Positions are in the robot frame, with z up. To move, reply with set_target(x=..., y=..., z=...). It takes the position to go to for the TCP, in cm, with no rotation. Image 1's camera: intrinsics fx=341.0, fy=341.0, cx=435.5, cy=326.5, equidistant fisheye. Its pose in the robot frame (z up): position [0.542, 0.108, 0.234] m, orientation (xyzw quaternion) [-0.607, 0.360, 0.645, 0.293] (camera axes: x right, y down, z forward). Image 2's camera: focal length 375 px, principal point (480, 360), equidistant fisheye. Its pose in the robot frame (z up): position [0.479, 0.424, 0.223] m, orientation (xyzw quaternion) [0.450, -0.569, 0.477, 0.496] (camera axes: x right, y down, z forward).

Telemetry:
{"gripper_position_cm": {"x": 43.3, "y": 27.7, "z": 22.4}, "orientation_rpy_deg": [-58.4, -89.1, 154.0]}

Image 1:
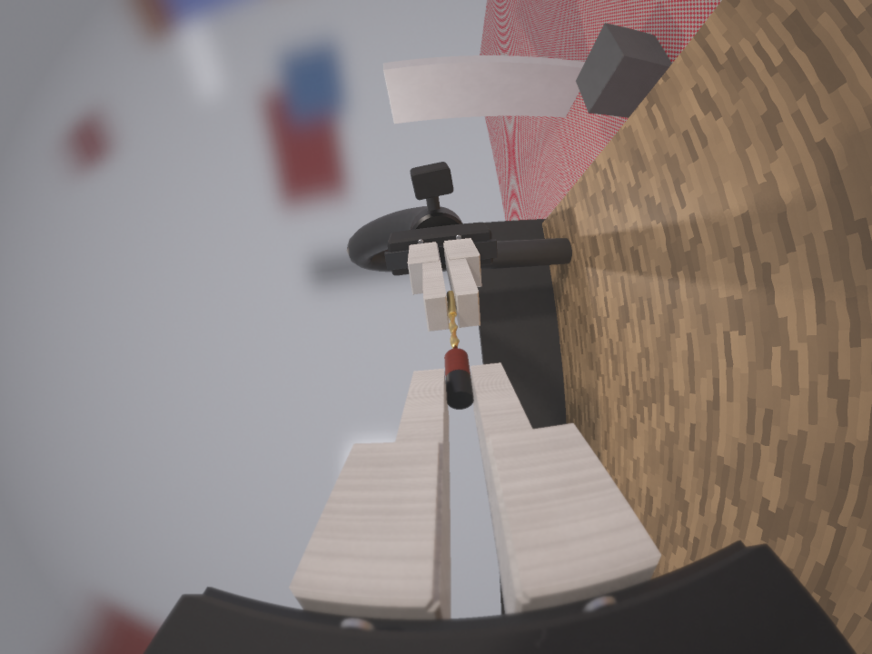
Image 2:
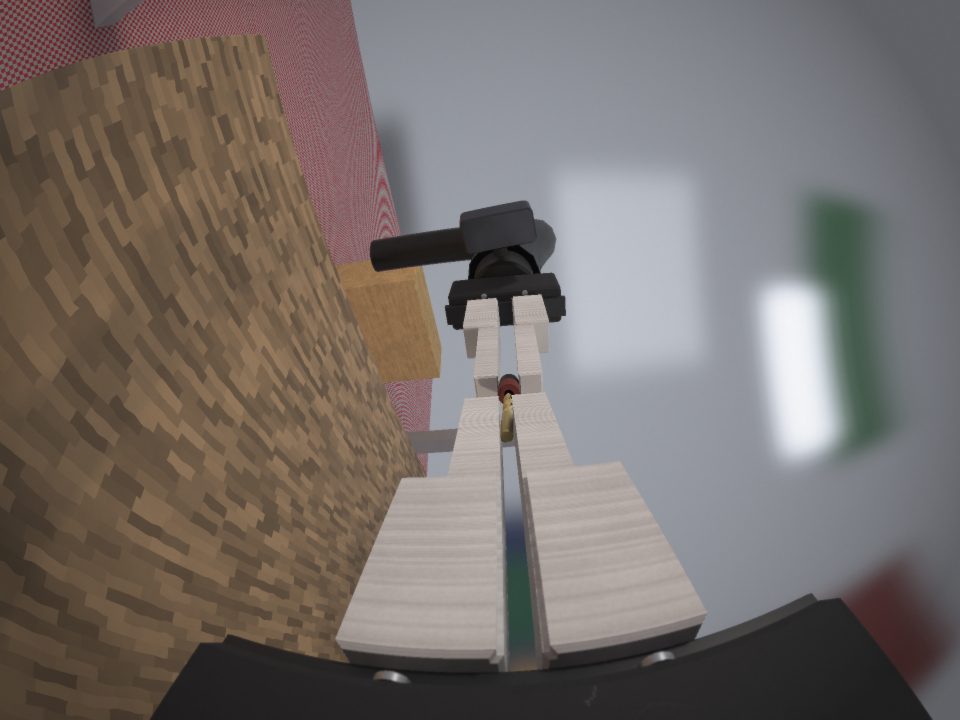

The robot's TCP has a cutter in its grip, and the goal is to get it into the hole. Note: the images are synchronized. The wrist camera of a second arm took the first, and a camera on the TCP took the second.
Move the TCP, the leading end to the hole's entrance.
set_target(x=43.3, y=27.0, z=22.4)
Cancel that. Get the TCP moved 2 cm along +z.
set_target(x=43.3, y=27.7, z=24.4)
